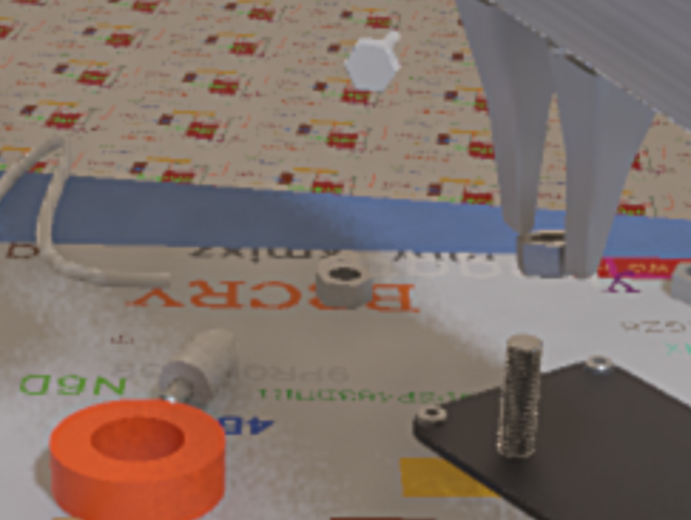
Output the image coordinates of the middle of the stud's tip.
x=525, y=341
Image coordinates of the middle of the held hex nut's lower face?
x=551, y=270
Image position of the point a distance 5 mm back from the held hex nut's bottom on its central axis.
x=551, y=246
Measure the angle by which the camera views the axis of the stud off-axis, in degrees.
65°
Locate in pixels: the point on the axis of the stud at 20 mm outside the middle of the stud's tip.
x=533, y=252
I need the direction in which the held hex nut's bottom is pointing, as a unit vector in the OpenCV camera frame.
[0.05, 0.93, 0.38]
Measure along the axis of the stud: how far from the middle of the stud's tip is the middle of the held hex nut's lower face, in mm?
18 mm
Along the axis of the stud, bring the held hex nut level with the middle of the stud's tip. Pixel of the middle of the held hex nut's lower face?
x=543, y=349
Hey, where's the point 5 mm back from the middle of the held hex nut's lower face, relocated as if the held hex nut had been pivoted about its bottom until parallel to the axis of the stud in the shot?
x=553, y=247
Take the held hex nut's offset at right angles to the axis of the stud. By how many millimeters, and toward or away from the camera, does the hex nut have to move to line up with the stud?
3 mm away from the camera.
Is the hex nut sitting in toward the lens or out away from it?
in
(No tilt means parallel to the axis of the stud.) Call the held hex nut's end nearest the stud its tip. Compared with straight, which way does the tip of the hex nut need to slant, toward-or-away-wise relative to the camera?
Away from the camera
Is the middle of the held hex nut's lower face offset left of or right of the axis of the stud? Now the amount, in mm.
Right, 4 mm
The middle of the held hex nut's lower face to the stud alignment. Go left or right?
Left
